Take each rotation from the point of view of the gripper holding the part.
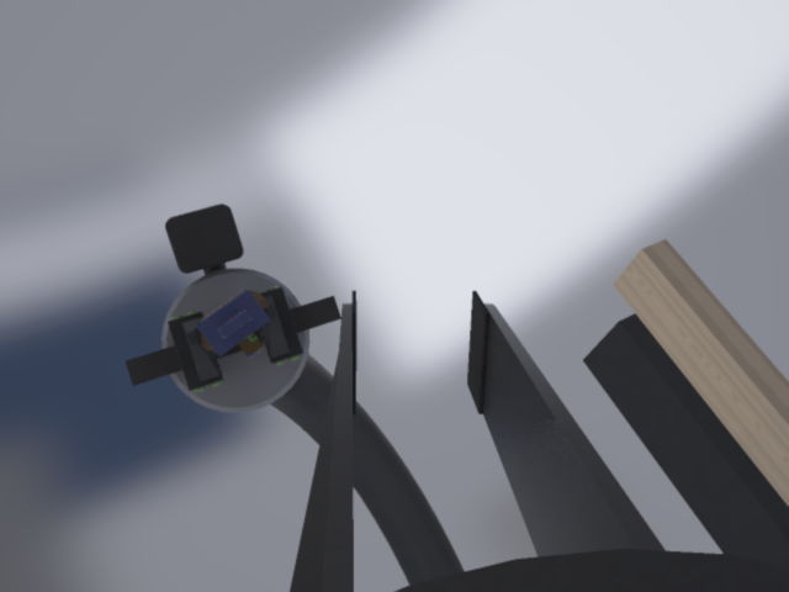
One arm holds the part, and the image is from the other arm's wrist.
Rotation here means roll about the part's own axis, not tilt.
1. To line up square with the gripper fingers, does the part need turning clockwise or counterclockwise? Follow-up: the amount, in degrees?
18° counterclockwise

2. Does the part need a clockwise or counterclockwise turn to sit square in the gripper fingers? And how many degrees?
18° counterclockwise
